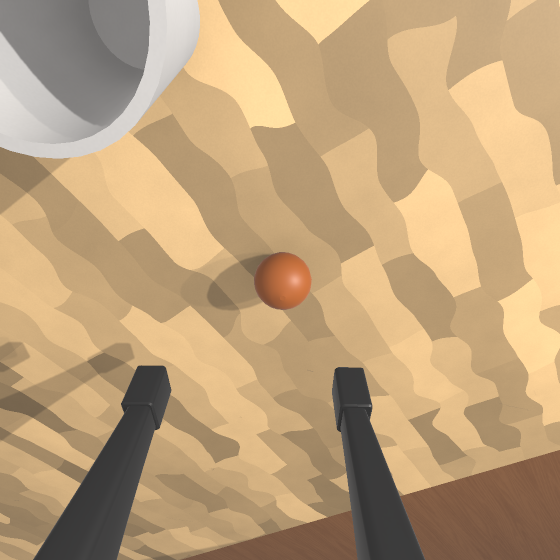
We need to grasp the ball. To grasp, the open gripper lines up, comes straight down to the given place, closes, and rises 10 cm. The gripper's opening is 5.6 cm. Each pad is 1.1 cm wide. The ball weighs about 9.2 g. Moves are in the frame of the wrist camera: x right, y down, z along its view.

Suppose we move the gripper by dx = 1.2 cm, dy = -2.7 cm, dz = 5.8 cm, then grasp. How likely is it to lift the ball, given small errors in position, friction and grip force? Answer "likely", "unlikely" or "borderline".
unlikely

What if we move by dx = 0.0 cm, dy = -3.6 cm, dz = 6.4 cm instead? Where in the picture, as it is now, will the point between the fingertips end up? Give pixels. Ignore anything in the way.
[260, 276]

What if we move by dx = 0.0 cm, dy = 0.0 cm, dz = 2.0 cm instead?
[255, 365]

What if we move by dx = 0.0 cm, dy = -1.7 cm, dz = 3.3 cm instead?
[257, 319]

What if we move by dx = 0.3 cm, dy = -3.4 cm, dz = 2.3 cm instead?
[263, 279]

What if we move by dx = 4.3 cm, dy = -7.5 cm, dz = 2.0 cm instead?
[363, 176]

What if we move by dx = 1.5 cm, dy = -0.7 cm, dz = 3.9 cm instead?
[290, 339]

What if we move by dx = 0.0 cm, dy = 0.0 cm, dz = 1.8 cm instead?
[254, 366]
